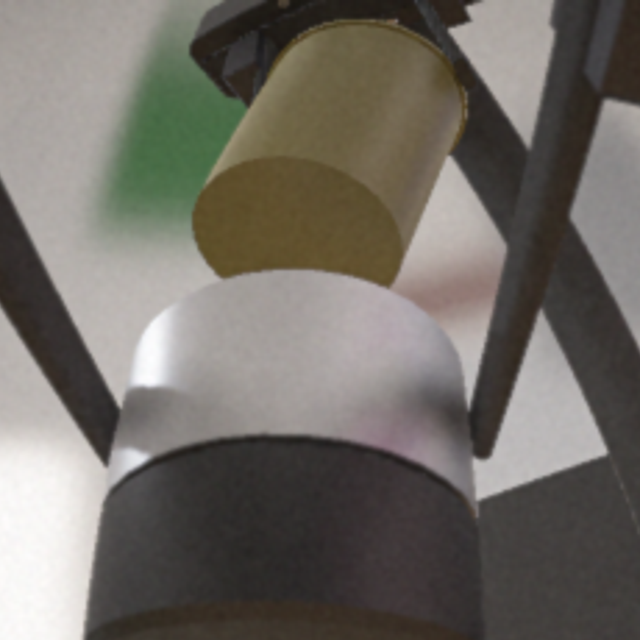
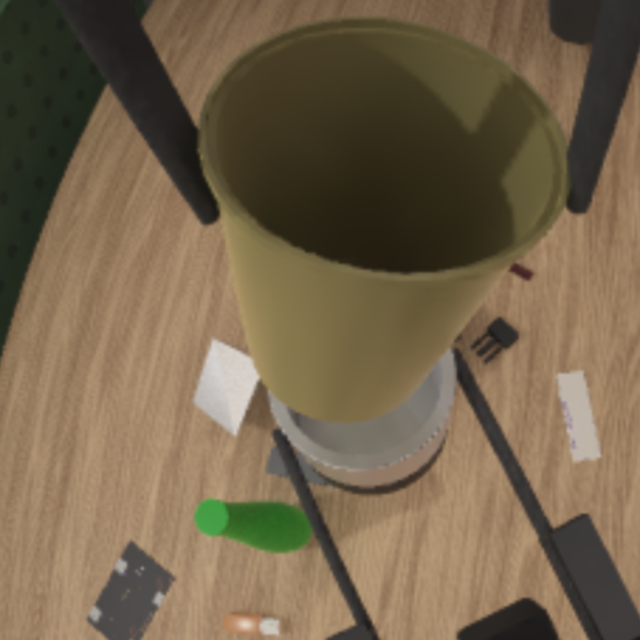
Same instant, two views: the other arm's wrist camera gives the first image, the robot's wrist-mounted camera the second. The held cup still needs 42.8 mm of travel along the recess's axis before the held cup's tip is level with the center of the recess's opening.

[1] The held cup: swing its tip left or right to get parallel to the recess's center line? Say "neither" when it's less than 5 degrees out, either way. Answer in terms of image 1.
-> Right
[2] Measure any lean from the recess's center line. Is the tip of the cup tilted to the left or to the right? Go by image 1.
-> The tip is tilted to the left.
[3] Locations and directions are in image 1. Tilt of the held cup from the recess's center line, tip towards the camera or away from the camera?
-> Away
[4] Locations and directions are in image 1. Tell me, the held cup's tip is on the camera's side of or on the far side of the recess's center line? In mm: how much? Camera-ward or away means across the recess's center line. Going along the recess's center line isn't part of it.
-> 2 mm to the camera's side
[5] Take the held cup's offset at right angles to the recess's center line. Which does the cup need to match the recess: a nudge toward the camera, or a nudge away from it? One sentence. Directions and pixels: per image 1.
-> It needs a nudge away from the camera.
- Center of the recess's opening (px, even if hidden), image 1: (296, 392)
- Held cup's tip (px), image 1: (294, 243)
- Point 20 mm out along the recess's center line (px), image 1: (302, 318)
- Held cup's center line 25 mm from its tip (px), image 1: (322, 185)
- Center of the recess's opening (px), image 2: (360, 376)
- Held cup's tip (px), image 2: (342, 334)
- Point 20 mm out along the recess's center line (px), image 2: (355, 353)
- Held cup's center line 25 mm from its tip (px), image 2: (353, 284)
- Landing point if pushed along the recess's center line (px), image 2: (356, 387)
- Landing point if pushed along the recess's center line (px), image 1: (280, 383)
